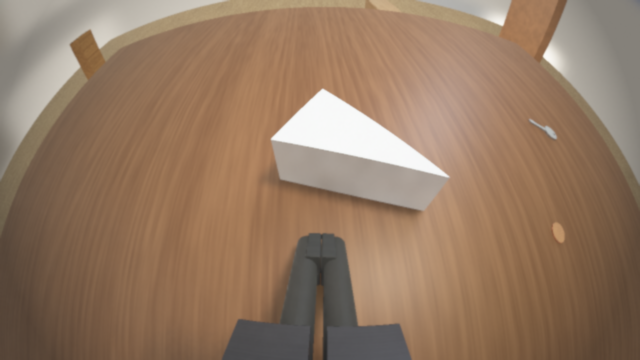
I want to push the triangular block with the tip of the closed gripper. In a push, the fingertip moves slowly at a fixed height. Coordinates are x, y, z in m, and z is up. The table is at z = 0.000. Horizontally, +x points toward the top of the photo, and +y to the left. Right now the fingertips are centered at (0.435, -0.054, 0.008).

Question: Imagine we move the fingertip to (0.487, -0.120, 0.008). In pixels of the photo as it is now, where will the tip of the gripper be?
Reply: (410, 174)

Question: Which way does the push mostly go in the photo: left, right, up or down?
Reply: right

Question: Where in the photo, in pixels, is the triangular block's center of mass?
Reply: (343, 151)

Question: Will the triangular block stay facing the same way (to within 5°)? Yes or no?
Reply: No

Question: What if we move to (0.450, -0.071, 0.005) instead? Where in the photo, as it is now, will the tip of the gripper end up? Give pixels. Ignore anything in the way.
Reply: (347, 225)

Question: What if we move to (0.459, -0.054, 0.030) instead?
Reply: (321, 193)
